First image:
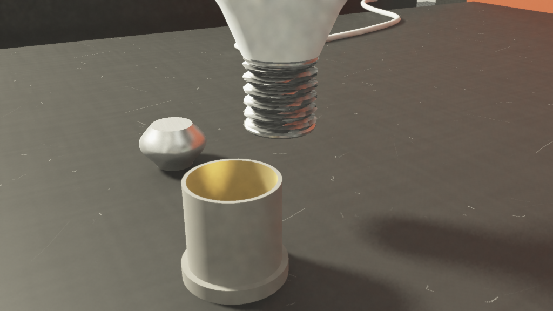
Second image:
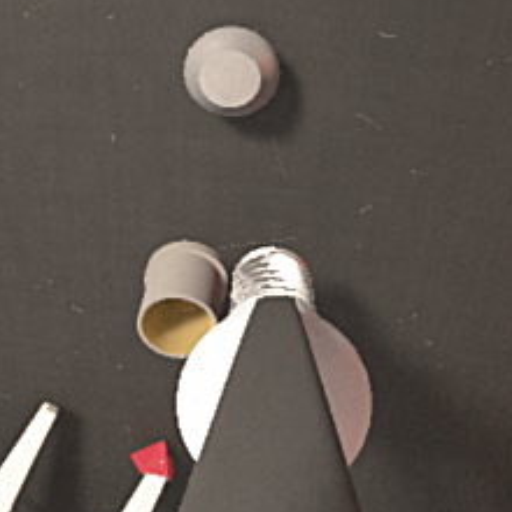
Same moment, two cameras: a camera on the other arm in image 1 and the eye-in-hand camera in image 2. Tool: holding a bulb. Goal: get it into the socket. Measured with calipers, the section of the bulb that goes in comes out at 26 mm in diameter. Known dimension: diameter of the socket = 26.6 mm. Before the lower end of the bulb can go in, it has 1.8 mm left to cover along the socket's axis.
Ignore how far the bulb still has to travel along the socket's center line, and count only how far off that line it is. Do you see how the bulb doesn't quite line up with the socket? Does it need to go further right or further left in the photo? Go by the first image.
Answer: It needs to go further left.
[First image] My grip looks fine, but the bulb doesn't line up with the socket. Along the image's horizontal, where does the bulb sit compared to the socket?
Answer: To the right of it.
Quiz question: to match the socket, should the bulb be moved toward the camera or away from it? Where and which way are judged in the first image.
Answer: Toward it
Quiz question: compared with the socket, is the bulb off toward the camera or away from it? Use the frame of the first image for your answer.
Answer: Away from it
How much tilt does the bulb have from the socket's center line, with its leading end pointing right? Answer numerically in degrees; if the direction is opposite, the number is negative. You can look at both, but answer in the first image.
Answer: 0
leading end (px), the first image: (280, 127)
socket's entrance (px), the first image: (232, 179)
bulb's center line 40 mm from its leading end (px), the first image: (280, 10)
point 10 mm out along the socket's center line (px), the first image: (230, 147)
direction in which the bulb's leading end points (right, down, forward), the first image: [0.00, 0.92, 0.39]
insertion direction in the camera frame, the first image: [0.00, 0.92, 0.40]
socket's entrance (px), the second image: (177, 327)
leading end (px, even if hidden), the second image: (271, 279)
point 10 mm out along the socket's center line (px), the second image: (173, 346)
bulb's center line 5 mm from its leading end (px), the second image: (272, 287)
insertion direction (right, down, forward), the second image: [-0.01, -0.69, 0.72]
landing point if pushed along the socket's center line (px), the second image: (271, 275)
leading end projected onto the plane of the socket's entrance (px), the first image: (280, 131)
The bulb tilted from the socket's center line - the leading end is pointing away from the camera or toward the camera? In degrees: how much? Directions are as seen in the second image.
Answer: away, 1°
